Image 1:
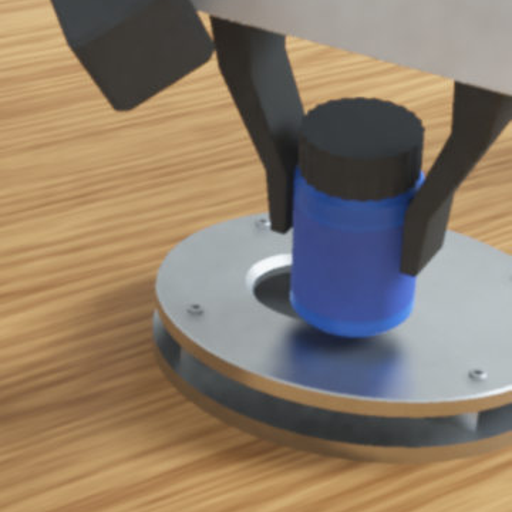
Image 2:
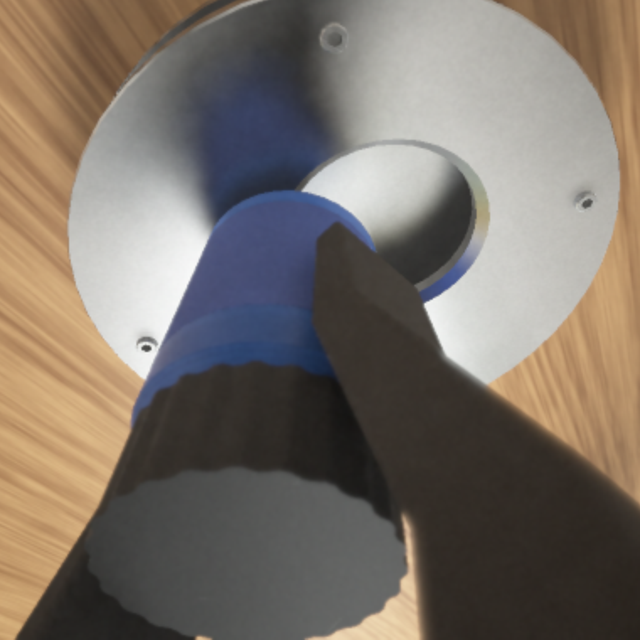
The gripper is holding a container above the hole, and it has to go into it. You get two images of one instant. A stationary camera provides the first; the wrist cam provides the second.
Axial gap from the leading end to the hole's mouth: 4.5 mm
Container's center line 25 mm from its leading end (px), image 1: [356, 224]
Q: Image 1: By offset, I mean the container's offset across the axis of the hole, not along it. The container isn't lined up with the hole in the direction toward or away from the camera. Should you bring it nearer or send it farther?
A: Farther
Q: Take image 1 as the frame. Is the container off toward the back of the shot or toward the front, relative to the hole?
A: Toward the front
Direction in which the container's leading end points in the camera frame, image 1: [0.04, 0.84, 0.54]
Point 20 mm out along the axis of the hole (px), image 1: [332, 220]
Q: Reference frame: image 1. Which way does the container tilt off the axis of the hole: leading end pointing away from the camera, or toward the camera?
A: Away
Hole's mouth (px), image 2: [384, 238]
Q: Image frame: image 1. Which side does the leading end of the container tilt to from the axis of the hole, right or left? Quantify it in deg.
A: 3° right
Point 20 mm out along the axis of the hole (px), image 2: [409, 309]
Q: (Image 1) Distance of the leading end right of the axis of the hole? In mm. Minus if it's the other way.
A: 7.5
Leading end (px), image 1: [351, 304]
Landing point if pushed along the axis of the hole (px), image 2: [291, 248]
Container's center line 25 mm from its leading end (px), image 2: [279, 357]
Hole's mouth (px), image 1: [324, 287]
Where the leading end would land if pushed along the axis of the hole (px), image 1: [349, 320]
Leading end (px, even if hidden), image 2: [292, 263]
